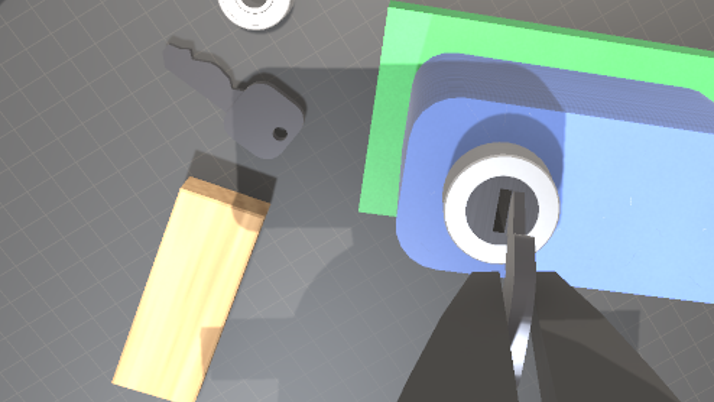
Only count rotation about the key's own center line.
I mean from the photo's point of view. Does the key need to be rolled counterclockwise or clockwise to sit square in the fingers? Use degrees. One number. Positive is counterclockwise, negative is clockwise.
8
